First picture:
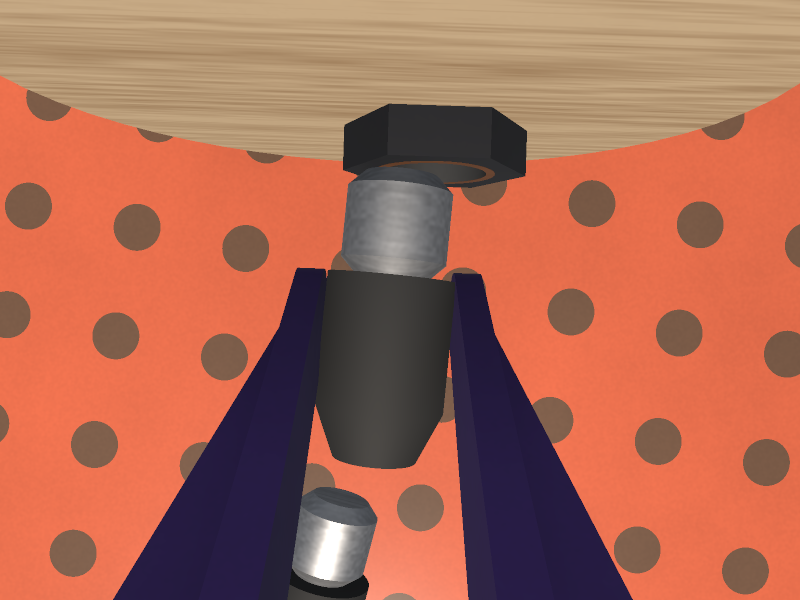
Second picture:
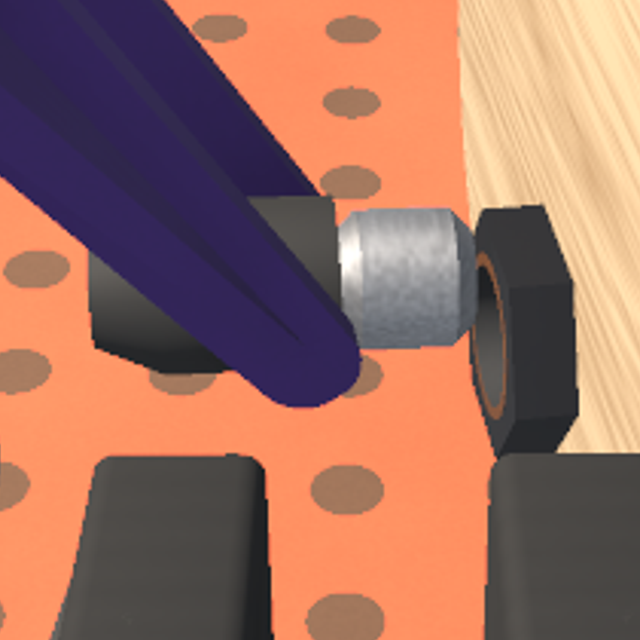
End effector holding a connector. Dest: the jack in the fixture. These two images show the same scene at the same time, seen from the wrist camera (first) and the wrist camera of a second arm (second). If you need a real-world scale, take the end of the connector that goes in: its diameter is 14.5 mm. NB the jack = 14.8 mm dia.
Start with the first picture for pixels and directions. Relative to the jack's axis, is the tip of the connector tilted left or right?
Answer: right

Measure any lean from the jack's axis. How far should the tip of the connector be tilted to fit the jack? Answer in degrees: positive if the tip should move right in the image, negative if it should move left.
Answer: -4°
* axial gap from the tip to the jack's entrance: 1.2 mm
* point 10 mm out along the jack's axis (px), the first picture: (431, 243)
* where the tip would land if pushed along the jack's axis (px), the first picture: (402, 165)

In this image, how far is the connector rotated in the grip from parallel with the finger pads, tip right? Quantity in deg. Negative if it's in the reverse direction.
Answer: +4

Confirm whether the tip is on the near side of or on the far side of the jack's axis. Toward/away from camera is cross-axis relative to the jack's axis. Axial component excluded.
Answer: near side

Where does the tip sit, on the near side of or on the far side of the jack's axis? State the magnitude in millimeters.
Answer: 4.6 mm to the near side
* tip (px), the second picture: (470, 275)
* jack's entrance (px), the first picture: (434, 173)
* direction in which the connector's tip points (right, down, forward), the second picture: [0.99, -0.05, 0.11]
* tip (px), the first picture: (402, 174)
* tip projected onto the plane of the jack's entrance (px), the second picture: (482, 274)
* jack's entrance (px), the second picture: (488, 336)

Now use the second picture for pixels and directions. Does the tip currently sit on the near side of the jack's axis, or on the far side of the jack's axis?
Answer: far side
